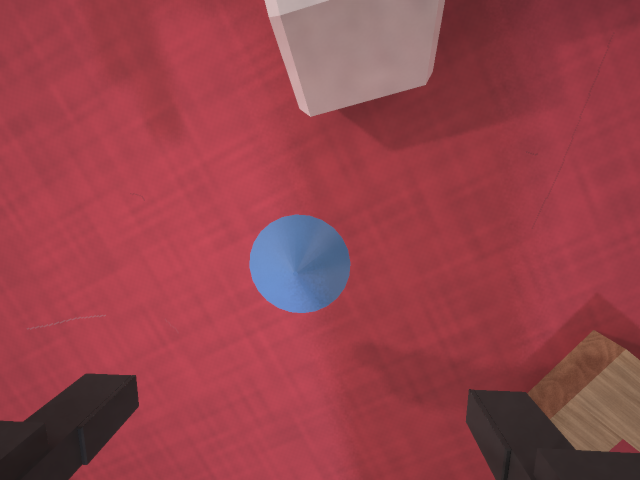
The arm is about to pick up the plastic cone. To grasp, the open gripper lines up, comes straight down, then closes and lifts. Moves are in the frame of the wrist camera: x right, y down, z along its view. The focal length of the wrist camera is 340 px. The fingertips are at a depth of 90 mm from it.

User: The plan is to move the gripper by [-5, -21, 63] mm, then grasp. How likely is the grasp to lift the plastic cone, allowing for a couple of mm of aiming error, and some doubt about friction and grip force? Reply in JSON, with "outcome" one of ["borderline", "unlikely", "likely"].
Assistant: {"outcome": "unlikely"}

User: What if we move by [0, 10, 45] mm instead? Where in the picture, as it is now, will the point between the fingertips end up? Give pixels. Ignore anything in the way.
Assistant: [305, 370]
